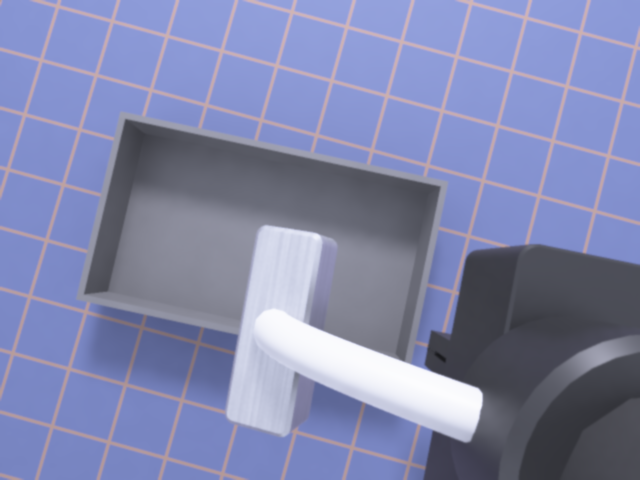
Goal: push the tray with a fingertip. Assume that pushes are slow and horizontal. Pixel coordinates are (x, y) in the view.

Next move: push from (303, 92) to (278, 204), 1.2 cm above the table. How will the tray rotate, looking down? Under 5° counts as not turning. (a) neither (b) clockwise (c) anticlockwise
a
